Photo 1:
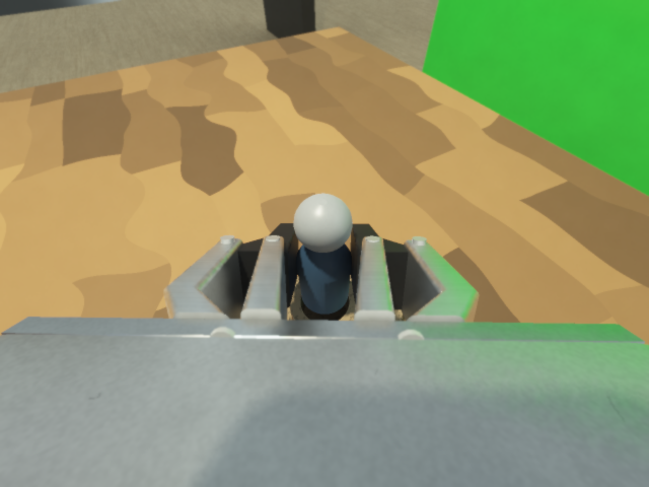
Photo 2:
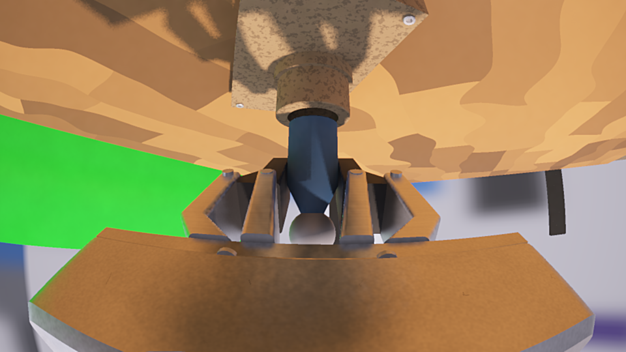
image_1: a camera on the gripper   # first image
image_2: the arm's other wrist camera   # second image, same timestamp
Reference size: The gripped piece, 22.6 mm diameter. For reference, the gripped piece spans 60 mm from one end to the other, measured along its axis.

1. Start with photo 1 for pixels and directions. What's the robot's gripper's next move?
Move the gripped piece 4 mm closer to the camera. Then push it straight in.
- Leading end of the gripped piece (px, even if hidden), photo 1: [324, 292]
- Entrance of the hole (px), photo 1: [324, 300]
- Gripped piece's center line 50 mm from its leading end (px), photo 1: [323, 223]
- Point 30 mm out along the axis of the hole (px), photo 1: [323, 266]
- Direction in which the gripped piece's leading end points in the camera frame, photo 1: [0.01, 0.61, 0.79]
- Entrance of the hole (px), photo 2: [312, 118]
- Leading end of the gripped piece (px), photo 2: [313, 124]
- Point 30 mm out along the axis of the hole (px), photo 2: [312, 183]
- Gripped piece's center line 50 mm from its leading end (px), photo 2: [312, 233]
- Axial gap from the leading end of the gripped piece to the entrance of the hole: 2 mm
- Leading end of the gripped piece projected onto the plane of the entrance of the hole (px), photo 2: [313, 121]
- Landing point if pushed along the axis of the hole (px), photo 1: [324, 294]
